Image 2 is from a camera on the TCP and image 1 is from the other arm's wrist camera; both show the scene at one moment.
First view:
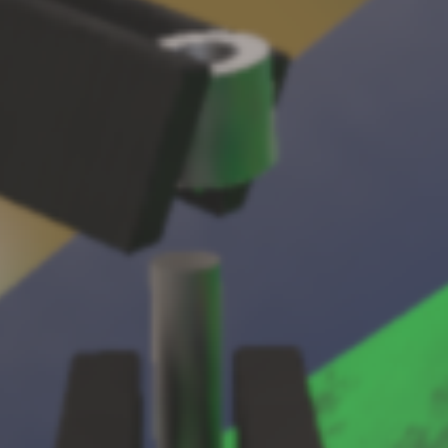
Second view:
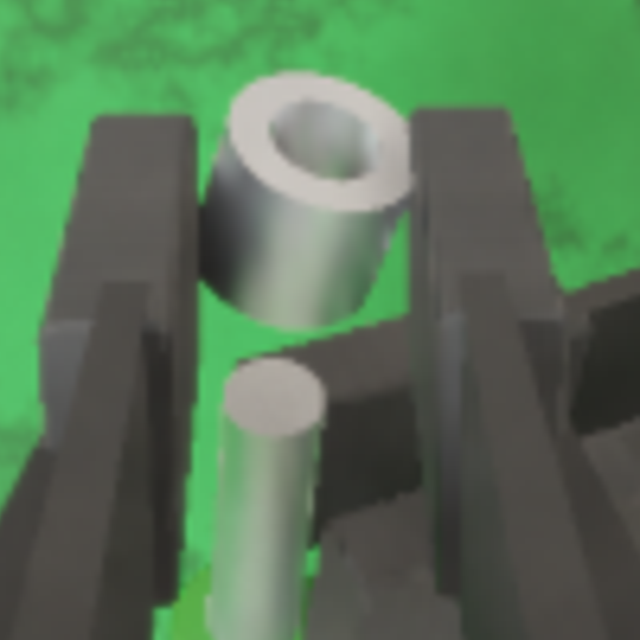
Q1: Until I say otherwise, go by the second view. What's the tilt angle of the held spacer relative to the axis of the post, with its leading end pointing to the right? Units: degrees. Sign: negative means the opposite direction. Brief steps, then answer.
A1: Leading end at [280, 259]
10 mm back along its center line: [309, 183]
If it were straight, that would be at [287, 180]
The difference has a component of 21.7 px to the right
At about 10.9 px/mm, that's 21.7 / 10.9 = 2.0 mm
Its tail end leans asin(2.0 / 10) = 12° that way, so its leading end points to the left
Answer: -12
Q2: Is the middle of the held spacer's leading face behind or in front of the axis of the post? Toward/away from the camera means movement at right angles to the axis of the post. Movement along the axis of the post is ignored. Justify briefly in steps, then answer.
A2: The second view: leading end at [280, 259], post at [273, 397]
The first view: leading end at [212, 162], post at [185, 260]
Let g be the gap along the axis, d the offset away from the second view's camera, and s the offset to the right in the second view
s ≈ -0.5 mm
In the second view it looks 12.6 mm out along the axis: 0.67 g + 0.74 d = 12.6
In the first view it looks 13.2 mm out along the axis: 0.96 g - 0.13 d - 0.25 s = 13.2
Solving: g = 14.2 mm, d = 4.2 mm
Answer: Behind
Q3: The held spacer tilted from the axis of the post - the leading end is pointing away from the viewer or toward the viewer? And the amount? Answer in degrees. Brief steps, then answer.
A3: If it were straight, the held spacer would be seen about 46° from end-on
It's seen about 47° from end-on
Its tail end leans 47 - 46 = 1° away from the viewer, so its leading end points toward the viewer
Answer: Toward, 1°
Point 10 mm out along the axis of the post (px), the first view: [183, 190]
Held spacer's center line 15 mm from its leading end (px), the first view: [201, 57]
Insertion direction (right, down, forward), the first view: [0.00, 0.97, 0.24]
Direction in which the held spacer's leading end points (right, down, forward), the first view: [0.07, 0.91, 0.42]
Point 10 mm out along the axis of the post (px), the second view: [280, 324]
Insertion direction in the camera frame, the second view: [-0.10, 0.83, 0.56]
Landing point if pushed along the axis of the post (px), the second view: [271, 364]
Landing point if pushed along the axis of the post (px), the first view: [213, 262]
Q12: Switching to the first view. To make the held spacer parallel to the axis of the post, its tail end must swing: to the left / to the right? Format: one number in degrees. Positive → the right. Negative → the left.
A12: 5
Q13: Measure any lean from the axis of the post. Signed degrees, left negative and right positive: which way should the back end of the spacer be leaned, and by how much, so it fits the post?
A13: +5°
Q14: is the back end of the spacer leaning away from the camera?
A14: no
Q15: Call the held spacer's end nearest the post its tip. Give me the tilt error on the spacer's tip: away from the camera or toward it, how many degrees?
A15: Away from the camera, 10°
